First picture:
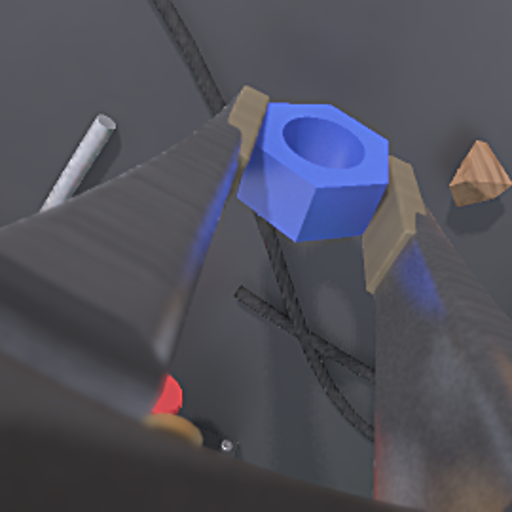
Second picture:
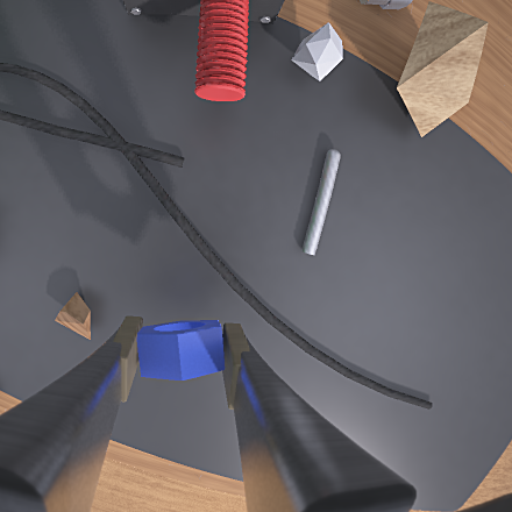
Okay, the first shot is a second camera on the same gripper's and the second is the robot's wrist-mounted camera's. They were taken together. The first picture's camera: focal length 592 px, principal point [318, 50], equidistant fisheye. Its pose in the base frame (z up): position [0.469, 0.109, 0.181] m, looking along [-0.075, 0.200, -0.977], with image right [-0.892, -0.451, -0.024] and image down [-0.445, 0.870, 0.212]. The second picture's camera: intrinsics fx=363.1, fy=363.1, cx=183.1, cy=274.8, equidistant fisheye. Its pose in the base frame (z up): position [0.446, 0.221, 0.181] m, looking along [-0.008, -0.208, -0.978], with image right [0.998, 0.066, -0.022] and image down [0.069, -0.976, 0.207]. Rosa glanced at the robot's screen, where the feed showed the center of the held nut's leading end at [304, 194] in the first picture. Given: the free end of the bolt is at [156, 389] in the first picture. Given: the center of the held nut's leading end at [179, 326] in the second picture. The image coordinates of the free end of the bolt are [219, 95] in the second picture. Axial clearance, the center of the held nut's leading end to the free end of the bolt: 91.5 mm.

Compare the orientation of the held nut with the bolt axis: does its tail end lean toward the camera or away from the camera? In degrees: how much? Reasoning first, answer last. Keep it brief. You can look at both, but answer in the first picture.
Leading end at [304, 194]
10 mm back along its center line: [315, 164]
If it were straight, that would be at [322, 162]
The difference has a component of 3.3 px toward the camera
At about 1.47 px/mm, that's 3.3 / 1.47 = 2.2 mm
Its tail end leans asin(2.2 / 10) = 13° that way, so its leading end points away from the camera
So: toward, 13 degrees
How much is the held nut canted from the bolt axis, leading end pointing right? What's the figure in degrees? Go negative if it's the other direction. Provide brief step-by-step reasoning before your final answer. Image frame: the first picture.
Leading end at [304, 194]
10 mm back along its center line: [315, 164]
If it were straight, that would be at [322, 162]
The difference has a component of 5.4 px left
At about 4.07 px/mm, that's 5.4 / 4.07 = 1.3 mm
Its tail end leans asin(1.3 / 10) = 7° that way, so its leading end points right
So: 7
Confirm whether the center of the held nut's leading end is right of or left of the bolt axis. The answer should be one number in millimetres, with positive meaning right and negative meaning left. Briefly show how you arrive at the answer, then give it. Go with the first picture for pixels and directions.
Leading end at [304, 194], bolt at [156, 389]
Gap along the axis ≈ 91.5 mm
Pushed straight on, it lands at [180, 407]
Its miss has a component of 29.9 px right
Scale that way ≈ 3.06 px/mm
Offset = 29.9 / 3.06 = 9.8 mm
So: 9.8
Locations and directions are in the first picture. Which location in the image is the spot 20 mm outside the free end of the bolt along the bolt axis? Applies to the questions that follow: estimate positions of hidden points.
[176, 353]
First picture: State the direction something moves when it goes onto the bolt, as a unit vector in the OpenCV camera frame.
[-0.45, 0.87, 0.20]
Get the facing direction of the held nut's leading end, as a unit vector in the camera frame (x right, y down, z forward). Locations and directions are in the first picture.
[-0.29, 0.87, 0.41]
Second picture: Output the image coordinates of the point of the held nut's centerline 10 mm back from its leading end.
[181, 350]
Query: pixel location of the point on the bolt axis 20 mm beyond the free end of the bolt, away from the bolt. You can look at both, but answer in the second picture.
[216, 144]
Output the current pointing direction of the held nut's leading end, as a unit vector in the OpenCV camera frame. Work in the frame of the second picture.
[-0.09, -1.00, 0.00]
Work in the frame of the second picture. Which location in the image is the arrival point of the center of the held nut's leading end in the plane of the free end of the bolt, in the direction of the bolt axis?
[195, 90]
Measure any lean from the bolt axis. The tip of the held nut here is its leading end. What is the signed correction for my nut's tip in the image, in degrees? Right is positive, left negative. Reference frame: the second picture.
10°
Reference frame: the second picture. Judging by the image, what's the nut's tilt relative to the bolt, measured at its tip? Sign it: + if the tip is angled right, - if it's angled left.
-10°
